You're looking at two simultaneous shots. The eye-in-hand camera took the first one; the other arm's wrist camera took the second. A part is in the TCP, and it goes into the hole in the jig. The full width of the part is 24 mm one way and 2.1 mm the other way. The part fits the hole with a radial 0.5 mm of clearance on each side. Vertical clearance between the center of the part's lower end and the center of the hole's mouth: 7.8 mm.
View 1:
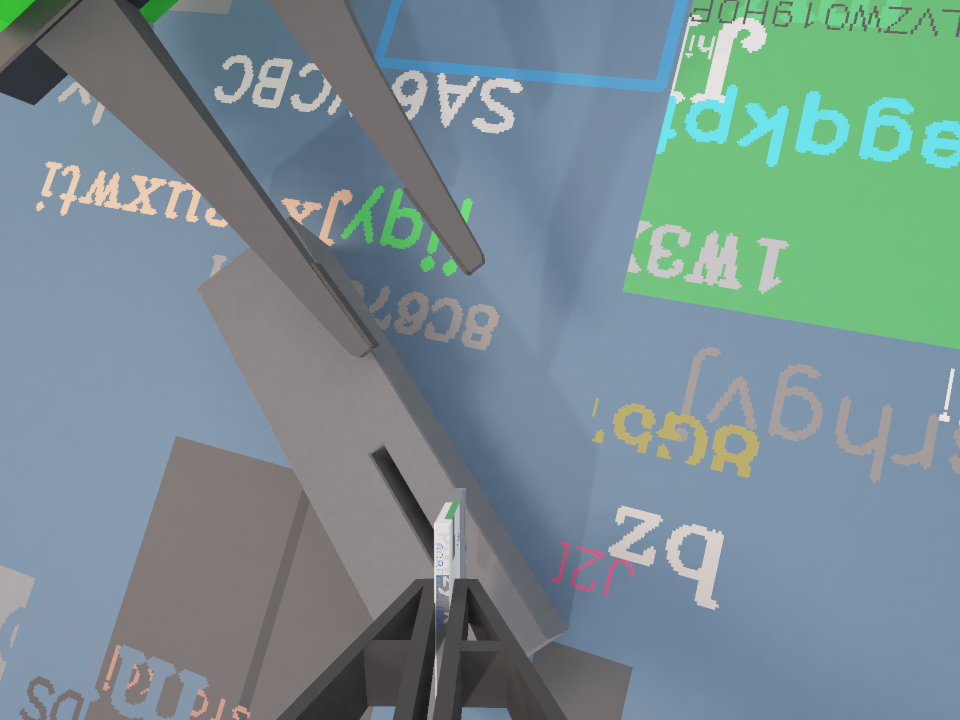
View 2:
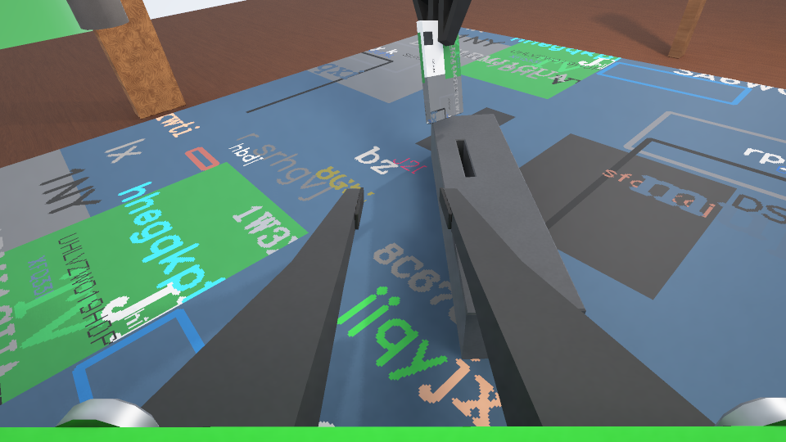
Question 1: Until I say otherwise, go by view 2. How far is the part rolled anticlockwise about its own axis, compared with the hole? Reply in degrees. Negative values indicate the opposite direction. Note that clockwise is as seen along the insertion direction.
-35

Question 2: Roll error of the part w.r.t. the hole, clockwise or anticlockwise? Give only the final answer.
Clockwise

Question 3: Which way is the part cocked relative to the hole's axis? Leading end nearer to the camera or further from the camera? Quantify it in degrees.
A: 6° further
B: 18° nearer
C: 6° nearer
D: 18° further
B

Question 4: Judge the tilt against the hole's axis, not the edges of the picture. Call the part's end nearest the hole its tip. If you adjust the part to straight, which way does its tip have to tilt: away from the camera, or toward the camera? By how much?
Away from the camera, 18 degrees

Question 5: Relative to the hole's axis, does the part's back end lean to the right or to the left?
Left

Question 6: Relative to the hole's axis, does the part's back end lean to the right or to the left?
Left

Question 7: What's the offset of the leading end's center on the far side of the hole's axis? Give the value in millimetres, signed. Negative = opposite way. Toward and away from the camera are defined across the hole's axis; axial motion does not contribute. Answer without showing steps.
+14.0

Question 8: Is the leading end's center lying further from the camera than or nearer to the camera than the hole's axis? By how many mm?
14.0 mm further
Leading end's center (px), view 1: (460, 558)
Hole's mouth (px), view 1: (408, 504)
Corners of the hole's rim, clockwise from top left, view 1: (370, 453), (383, 444), (450, 558), (436, 568)
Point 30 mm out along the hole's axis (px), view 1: (336, 492)
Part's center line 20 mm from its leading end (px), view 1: (450, 591)
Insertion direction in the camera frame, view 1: [0.28, 0.22, 0.93]
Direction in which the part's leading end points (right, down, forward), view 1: [0.05, 0.01, 1.00]
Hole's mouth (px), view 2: (464, 156)
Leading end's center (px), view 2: (445, 117)
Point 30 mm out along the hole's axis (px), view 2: (470, 69)
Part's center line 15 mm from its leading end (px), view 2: (442, 74)
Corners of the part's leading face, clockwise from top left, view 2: (426, 124), (458, 112), (463, 112), (431, 123)
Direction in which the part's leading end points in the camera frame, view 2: [0.13, 0.92, 0.36]
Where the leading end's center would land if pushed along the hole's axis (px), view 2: (445, 137)
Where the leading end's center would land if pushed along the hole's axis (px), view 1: (473, 558)

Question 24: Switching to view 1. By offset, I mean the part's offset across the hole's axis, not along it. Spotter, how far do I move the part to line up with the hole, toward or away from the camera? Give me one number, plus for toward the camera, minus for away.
-13.3 mm

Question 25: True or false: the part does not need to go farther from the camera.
False
